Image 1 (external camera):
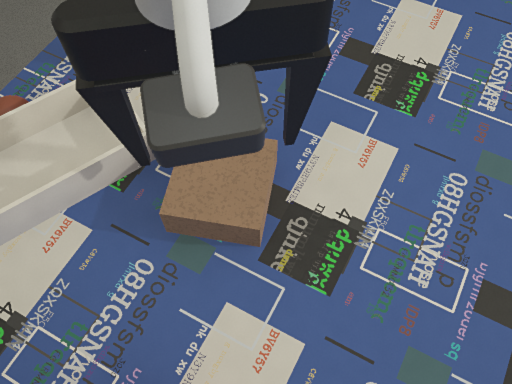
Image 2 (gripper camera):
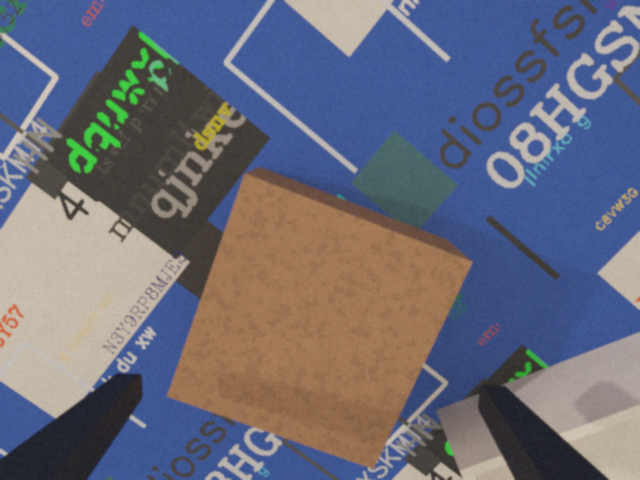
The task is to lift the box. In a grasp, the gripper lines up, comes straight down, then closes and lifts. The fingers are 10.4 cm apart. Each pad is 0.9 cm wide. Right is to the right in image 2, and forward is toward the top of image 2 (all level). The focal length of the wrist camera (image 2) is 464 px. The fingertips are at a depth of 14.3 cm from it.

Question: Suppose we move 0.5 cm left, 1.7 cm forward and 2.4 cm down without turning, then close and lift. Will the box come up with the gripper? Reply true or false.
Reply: true

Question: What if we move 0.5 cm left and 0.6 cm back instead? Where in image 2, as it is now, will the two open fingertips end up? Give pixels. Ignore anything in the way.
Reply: (126, 401) and (459, 412)

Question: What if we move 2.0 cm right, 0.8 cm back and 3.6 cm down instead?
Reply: (231, 354) and (500, 363)

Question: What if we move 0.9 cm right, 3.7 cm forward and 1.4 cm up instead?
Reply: (142, 285) and (539, 297)
